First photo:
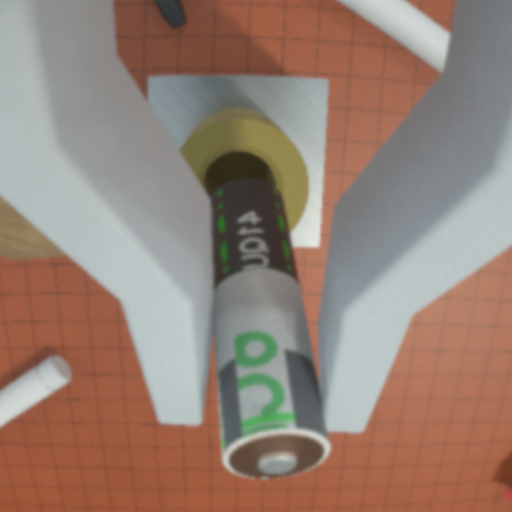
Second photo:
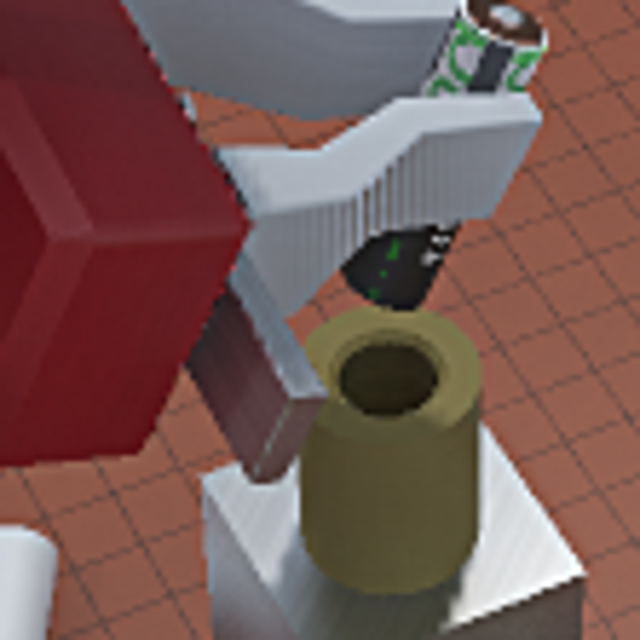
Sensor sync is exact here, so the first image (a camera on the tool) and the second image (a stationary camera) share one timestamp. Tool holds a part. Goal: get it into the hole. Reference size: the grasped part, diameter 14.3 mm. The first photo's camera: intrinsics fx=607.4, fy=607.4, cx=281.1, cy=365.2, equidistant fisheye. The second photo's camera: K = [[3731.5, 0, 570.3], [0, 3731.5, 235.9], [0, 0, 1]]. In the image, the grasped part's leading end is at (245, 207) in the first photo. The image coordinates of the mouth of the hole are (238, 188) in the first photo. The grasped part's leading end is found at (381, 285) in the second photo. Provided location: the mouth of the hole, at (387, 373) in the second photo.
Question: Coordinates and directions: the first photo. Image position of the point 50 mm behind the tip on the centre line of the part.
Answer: (276, 458)
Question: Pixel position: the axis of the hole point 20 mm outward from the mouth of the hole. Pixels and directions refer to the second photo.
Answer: (386, 288)
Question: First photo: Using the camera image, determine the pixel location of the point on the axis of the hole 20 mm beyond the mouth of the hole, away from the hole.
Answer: (240, 209)
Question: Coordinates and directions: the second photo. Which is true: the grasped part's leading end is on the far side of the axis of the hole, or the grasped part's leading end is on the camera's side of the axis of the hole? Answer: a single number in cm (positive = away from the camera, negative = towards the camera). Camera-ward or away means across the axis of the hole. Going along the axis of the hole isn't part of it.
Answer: 0.1
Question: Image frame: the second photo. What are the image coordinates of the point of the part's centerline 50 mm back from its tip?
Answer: (505, 20)
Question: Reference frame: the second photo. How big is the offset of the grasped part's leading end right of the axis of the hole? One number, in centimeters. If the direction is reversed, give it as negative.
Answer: -0.1
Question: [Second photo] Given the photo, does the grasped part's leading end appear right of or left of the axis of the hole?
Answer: left
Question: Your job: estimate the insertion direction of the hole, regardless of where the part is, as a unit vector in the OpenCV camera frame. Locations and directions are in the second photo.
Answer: [-0.02, 0.69, 0.73]
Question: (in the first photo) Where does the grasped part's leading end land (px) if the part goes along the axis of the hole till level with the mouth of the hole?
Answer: (242, 187)
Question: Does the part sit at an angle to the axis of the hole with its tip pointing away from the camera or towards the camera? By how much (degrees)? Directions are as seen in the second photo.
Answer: towards, 16°
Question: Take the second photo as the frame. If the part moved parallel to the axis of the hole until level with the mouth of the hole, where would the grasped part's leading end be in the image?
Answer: (383, 370)
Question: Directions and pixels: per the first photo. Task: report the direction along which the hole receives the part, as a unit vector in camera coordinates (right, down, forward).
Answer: [-0.08, -0.46, 0.88]
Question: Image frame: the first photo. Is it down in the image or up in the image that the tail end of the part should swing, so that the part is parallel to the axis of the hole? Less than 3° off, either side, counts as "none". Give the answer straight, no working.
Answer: up
